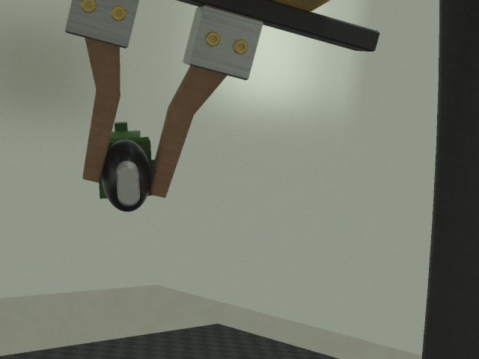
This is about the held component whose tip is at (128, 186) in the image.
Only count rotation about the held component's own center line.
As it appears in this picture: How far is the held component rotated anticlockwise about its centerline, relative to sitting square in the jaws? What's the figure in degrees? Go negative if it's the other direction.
+16.7
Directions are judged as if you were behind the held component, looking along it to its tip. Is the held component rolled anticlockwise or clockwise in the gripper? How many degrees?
Clockwise, 16.7 degrees
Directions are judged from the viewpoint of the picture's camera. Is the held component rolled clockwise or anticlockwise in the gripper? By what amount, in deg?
Anticlockwise, 16.7 degrees
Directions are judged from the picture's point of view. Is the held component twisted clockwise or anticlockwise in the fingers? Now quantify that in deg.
Anticlockwise, 16.7 degrees
